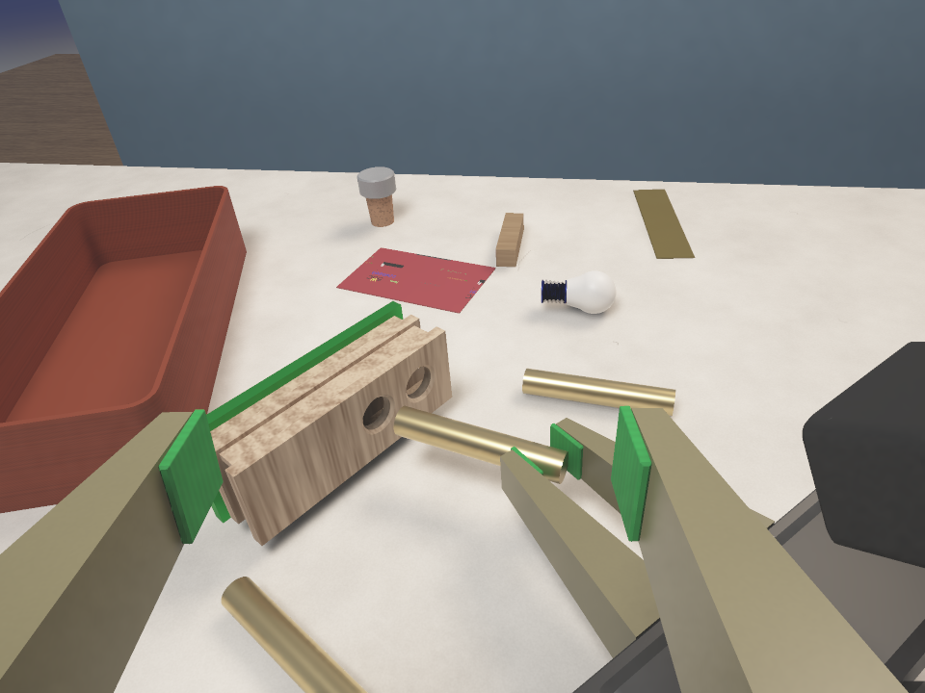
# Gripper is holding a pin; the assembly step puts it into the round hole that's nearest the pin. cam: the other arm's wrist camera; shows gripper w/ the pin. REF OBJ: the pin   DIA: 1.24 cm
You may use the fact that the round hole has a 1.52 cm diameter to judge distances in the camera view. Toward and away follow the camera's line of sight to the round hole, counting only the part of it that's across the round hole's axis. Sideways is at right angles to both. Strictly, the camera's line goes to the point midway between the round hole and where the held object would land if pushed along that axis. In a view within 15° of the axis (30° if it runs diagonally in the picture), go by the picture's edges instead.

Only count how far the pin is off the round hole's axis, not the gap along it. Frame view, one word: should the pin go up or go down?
down

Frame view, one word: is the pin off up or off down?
up

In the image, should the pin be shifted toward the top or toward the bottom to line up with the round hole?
Toward the bottom

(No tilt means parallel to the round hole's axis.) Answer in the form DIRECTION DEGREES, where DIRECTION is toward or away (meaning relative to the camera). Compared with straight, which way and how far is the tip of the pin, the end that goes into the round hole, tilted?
toward 10

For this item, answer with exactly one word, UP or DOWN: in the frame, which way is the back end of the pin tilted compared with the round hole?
UP

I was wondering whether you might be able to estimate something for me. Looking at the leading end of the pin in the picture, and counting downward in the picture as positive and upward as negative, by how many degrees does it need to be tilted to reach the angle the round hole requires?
-14°

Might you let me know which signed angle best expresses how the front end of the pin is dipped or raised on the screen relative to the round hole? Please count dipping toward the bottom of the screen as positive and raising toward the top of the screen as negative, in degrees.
+14°

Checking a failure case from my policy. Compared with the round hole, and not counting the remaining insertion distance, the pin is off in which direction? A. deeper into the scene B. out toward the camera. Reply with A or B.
A
